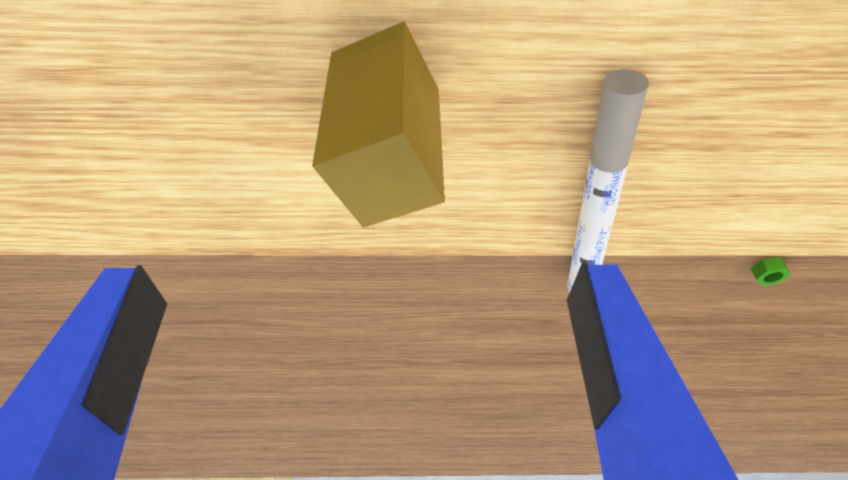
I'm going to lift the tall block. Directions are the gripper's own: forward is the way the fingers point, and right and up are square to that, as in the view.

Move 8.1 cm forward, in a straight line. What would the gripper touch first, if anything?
Nothing

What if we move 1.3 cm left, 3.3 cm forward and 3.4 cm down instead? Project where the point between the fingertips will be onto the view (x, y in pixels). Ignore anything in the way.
(340, 257)

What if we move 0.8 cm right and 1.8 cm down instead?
(398, 320)
